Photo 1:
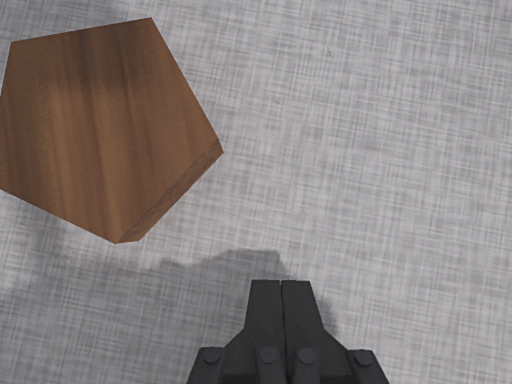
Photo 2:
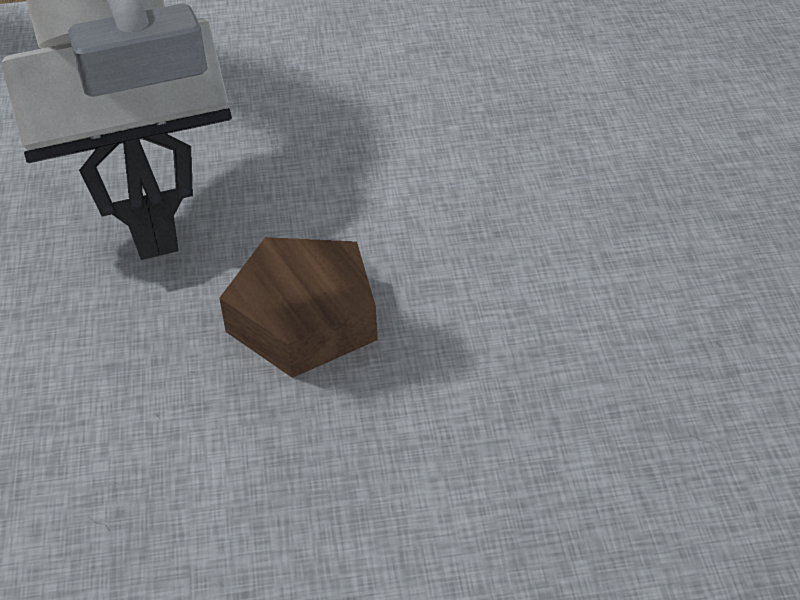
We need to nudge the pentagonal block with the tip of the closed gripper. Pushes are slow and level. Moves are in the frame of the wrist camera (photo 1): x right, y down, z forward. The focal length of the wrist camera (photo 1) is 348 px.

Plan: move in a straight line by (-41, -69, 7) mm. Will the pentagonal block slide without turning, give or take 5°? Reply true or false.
false

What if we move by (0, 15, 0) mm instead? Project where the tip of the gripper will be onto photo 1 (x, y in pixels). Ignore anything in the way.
(279, 338)

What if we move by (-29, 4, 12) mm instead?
(202, 296)
